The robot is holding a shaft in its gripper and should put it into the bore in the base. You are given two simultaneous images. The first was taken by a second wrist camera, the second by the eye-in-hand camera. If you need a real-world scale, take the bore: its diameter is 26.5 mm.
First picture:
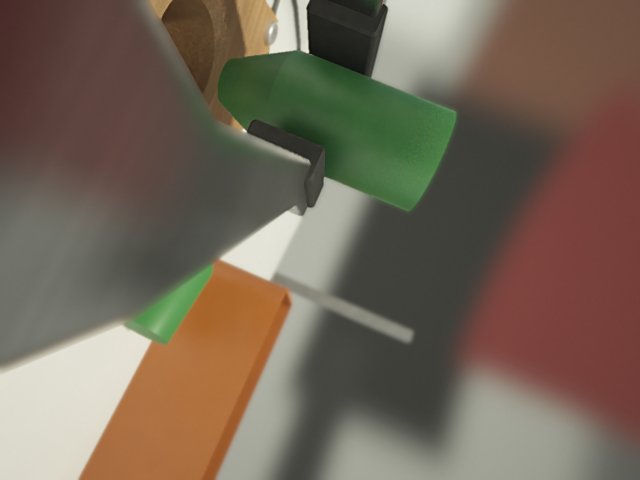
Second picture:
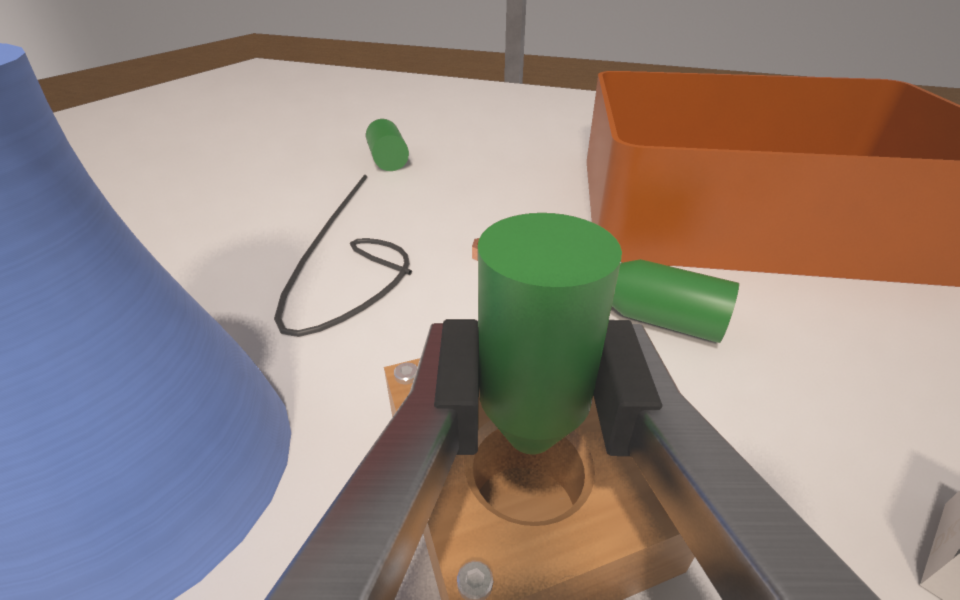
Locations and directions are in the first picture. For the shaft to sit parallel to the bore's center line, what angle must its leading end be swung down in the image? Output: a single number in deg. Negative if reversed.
0
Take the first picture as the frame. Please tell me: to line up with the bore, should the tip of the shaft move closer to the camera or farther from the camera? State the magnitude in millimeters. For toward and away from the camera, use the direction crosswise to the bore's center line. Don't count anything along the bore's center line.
1.2 mm closer
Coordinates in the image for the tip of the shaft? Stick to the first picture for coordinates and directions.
(228, 81)
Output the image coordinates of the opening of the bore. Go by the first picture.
(192, 64)
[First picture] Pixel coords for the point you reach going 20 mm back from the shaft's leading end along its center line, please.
(308, 114)
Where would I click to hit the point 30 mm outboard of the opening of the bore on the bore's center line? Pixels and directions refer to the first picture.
(312, 113)
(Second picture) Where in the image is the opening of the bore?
(528, 462)
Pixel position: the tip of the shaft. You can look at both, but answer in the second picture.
(530, 434)
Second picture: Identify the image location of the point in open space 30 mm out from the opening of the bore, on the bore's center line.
(538, 372)
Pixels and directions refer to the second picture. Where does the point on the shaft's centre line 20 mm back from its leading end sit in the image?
(536, 372)
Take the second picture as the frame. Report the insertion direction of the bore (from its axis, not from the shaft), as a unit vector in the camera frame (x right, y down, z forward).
[0.00, 0.80, 0.61]
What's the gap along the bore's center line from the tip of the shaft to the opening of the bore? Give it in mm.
8.8 mm
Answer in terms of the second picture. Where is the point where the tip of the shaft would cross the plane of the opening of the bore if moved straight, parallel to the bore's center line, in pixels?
(528, 457)
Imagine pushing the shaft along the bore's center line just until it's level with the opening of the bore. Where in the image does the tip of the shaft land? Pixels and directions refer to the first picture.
(194, 67)
